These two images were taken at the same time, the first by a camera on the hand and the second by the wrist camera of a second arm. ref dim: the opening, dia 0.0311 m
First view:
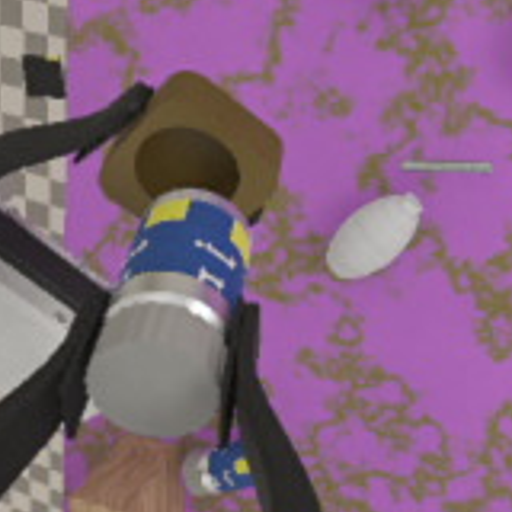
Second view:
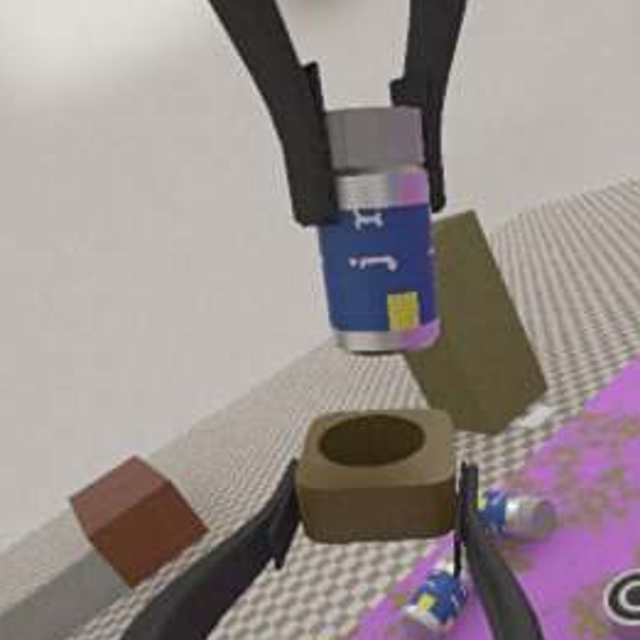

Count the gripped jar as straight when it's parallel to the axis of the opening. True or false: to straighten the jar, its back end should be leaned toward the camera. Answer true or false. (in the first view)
false
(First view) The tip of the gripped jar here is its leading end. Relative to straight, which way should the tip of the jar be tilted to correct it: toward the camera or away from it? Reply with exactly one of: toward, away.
toward
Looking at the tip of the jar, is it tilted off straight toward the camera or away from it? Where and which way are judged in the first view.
Away
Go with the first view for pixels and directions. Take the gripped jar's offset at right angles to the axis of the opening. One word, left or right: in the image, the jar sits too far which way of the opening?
right
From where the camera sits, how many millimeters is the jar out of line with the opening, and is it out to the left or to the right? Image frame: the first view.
7.5 mm, to the right
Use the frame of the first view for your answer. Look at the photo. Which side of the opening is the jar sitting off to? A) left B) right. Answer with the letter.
B
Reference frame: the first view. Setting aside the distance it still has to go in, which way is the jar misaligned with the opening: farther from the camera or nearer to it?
Nearer
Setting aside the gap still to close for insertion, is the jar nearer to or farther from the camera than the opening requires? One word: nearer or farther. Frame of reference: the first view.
nearer
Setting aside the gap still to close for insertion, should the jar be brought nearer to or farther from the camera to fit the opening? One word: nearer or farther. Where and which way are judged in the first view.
farther
